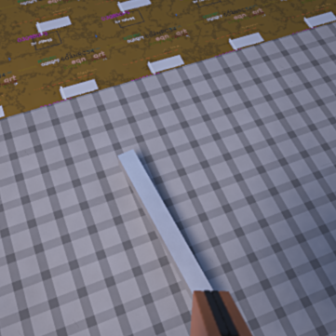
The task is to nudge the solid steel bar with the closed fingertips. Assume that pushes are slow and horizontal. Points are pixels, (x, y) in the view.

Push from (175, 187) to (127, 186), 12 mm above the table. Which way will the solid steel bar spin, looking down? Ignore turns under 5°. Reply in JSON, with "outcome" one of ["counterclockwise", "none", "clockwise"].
{"outcome": "counterclockwise"}
